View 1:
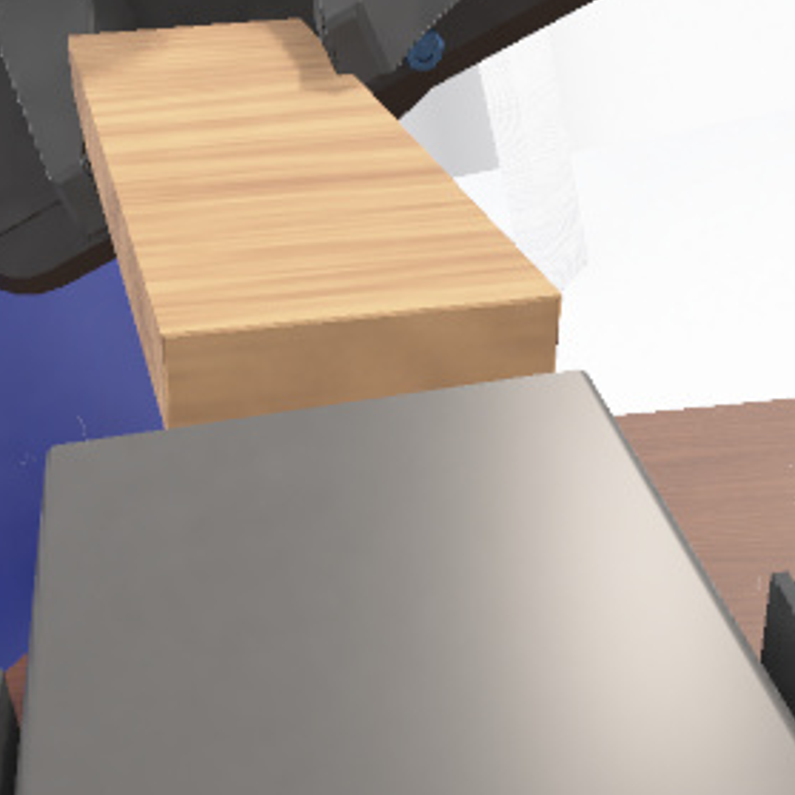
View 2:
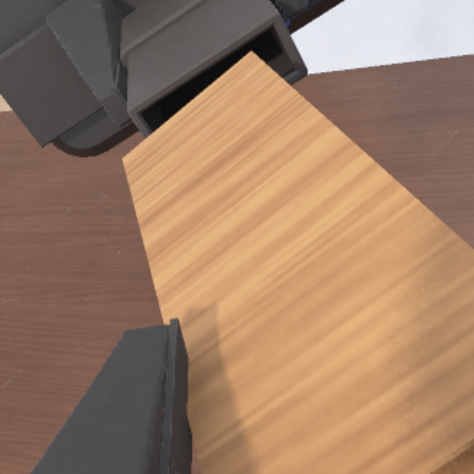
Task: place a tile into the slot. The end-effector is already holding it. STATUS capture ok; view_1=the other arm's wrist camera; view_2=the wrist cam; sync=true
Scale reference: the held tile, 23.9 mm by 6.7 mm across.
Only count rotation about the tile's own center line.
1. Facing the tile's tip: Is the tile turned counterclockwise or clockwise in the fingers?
clockwise

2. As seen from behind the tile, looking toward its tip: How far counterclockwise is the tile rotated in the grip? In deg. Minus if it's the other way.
+26.5

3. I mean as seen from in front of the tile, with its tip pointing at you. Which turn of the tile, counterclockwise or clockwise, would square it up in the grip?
counterclockwise

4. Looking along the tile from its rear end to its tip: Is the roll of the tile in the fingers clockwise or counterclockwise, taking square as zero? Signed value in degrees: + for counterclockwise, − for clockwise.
+26.5
